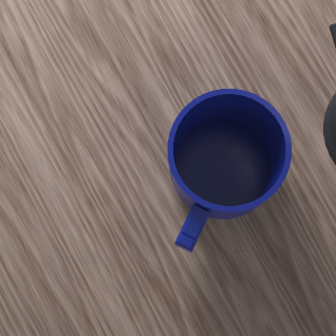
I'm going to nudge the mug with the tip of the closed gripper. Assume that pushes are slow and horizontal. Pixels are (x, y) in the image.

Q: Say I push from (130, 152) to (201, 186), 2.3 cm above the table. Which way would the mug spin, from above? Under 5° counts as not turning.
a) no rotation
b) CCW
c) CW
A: b
